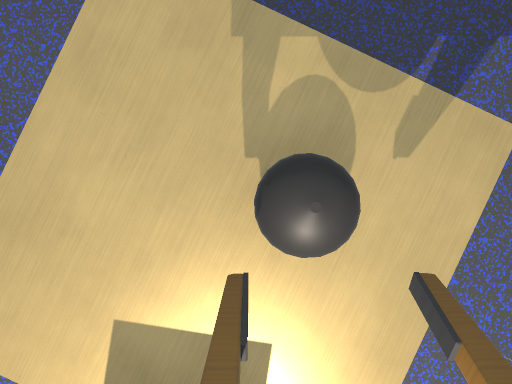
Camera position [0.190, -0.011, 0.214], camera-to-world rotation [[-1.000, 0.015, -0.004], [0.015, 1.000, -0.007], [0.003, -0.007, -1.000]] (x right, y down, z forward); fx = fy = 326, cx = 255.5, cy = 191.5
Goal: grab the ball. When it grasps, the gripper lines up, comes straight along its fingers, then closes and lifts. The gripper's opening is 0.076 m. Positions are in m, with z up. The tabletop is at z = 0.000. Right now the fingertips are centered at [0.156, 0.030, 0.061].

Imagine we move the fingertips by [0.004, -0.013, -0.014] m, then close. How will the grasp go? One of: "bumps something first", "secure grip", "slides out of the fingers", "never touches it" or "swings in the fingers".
slides out of the fingers

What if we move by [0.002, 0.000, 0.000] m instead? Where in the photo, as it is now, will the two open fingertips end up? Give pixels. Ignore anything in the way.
[244, 280] and [406, 280]

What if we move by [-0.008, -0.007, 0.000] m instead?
[265, 264] and [427, 263]

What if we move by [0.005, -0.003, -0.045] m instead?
[241, 256] and [366, 255]

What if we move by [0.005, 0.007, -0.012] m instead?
[240, 287] and [390, 287]

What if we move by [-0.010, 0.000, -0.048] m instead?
[266, 259] and [389, 259]

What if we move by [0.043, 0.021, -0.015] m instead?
[166, 315] and [314, 315]
